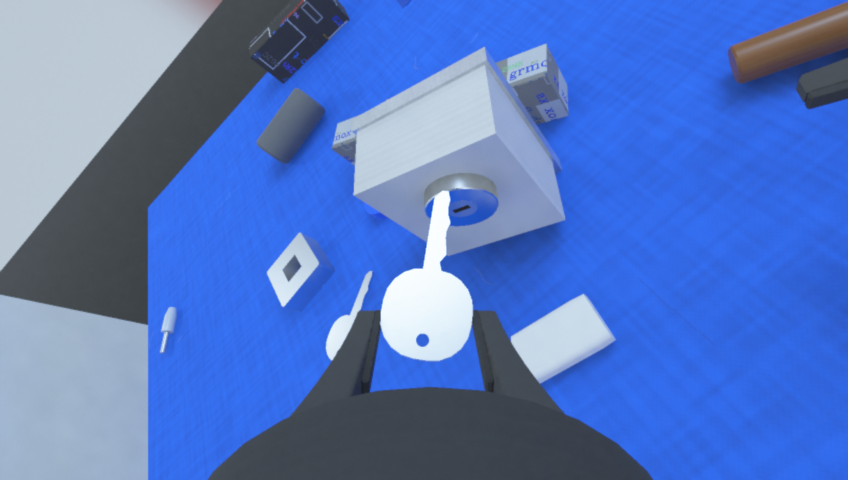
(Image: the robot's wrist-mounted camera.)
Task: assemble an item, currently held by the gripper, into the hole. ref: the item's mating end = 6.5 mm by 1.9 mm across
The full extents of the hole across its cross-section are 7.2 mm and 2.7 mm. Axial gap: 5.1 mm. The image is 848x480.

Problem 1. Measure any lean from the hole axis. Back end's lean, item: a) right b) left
b
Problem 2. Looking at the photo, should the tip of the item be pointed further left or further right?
It should be pointed further left.
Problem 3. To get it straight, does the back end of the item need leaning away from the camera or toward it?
Toward the camera
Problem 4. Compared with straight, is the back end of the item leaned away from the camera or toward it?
Away from the camera
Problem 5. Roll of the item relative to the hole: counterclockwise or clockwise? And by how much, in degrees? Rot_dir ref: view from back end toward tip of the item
clockwise, 34 degrees
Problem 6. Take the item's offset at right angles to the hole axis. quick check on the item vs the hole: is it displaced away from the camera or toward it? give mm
toward the camera, 20.6 mm
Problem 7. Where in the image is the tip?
(445, 192)
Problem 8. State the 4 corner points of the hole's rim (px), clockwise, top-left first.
(451, 210), (467, 204), (471, 207), (455, 213)
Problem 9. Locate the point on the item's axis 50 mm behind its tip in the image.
(423, 337)
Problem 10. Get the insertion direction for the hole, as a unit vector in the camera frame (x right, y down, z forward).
[-0.04, -0.87, 0.49]
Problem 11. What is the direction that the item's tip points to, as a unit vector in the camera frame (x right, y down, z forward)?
[0.15, -0.90, 0.41]
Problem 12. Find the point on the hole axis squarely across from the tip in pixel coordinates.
(462, 220)
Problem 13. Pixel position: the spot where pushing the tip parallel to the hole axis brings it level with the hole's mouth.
(444, 180)
